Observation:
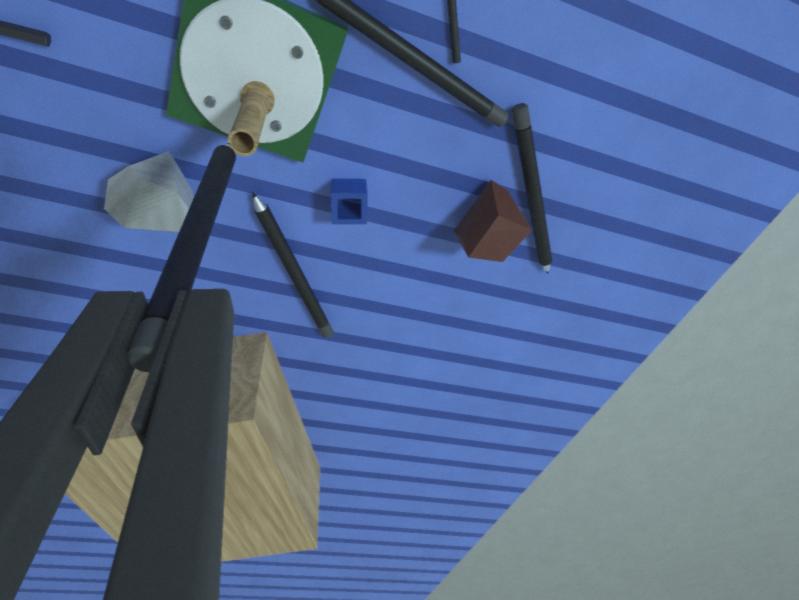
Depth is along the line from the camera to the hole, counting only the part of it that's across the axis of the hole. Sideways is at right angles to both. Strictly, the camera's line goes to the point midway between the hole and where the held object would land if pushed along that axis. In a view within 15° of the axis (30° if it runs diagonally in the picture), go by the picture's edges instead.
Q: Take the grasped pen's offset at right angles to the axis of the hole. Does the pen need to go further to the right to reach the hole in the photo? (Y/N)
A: Y
